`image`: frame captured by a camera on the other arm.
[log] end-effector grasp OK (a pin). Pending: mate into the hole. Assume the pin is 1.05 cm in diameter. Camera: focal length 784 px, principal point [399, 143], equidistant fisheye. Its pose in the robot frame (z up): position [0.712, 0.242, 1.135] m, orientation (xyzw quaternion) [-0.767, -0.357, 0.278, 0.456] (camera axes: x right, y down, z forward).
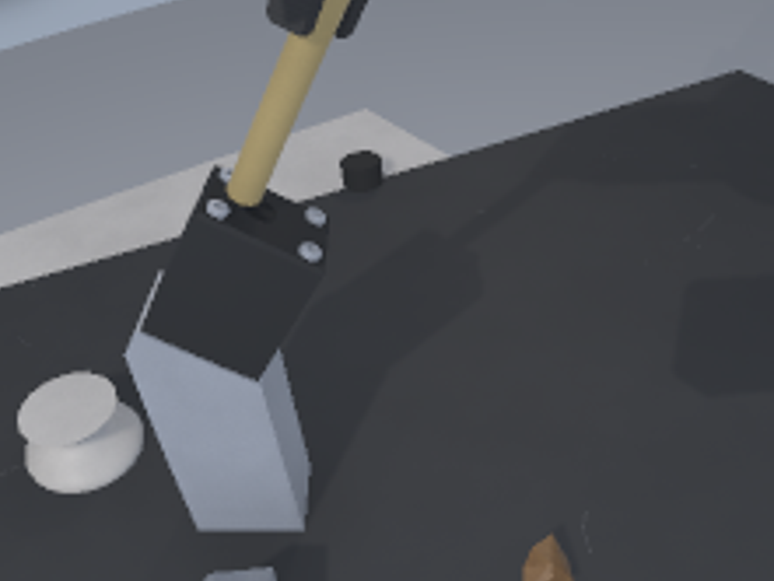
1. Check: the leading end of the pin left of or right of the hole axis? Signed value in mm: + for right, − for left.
-6.1
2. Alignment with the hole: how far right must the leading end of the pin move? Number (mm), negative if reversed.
6.1
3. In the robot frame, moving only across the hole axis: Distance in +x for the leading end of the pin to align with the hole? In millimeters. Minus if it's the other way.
1.7
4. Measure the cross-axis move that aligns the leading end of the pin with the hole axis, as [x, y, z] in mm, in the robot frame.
[1.7, 5.1, -3.6]
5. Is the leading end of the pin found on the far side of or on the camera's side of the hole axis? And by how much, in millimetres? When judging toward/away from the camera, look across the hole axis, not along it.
Camera's side, 2.2 mm
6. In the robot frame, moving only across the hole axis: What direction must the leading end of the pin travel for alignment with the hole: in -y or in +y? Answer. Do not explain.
+y
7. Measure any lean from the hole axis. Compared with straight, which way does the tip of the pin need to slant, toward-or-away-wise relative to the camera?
Toward the camera
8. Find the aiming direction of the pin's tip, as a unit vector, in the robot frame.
[-0.38, -0.34, -0.86]
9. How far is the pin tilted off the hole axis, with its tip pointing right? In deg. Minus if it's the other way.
4
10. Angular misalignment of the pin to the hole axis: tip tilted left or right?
Right
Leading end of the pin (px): [243, 194]
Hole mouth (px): [259, 209]
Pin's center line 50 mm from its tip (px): [305, 47]
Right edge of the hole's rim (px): [276, 218]
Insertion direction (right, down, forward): [-0.49, 0.79, 0.37]
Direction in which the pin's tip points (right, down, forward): [-0.41, 0.77, 0.48]
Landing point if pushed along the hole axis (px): [239, 202]
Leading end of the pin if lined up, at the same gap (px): [264, 201]
